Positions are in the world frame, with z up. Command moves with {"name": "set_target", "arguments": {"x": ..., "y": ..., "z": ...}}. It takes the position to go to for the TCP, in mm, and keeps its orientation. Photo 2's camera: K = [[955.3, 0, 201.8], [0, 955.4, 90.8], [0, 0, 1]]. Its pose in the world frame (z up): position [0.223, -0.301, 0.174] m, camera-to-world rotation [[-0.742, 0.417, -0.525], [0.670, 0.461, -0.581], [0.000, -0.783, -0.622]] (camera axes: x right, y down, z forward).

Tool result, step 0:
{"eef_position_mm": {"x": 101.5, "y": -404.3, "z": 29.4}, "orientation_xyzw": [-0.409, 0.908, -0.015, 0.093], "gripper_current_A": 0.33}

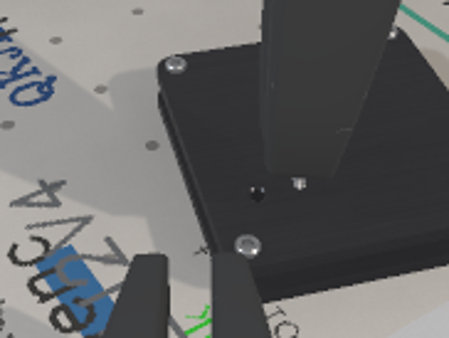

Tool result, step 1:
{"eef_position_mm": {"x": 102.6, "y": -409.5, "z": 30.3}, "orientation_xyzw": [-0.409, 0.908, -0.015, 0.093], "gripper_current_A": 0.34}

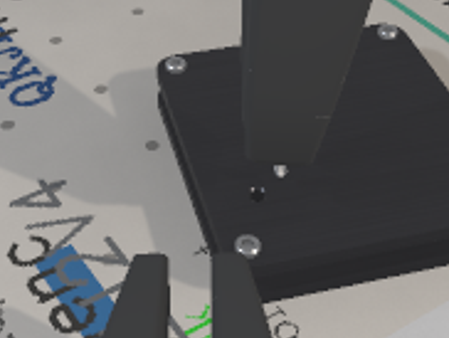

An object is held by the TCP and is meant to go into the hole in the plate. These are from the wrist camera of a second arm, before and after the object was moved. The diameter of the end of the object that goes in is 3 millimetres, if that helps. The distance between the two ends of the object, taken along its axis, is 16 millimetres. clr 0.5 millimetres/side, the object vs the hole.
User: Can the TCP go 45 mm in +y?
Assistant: {"name": "set_target", "arguments": {"x": 102.6, "y": -364.5, "z": 30.3}}
